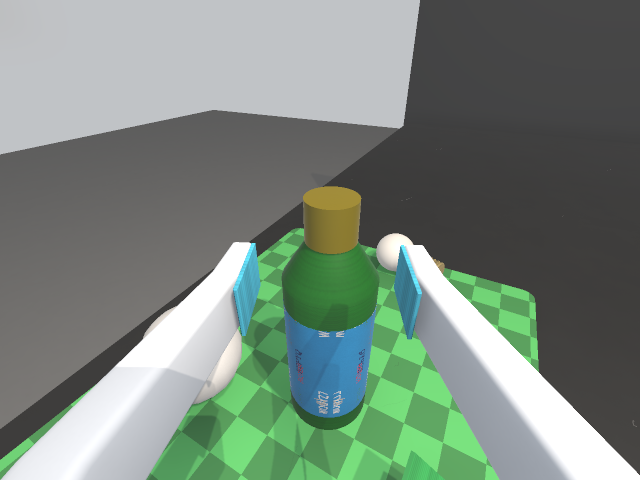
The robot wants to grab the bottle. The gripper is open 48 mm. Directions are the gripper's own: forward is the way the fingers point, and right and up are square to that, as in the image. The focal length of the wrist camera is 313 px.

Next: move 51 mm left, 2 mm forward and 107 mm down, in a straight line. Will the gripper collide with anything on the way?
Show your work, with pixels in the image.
Path of the gripper's tip: (327, 265) to (228, 423)
Height above the table: 153 mm to 46 mm
Nothing is in the way.
Answer: No
